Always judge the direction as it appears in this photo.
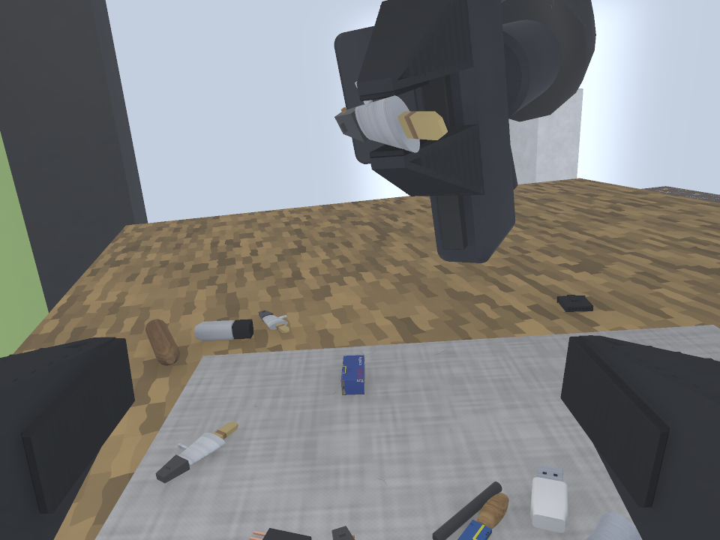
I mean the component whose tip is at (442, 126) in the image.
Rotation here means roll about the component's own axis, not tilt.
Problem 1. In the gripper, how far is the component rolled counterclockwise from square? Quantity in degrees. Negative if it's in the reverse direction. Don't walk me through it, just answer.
18

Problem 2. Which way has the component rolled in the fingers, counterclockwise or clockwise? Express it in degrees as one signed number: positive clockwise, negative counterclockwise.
-18
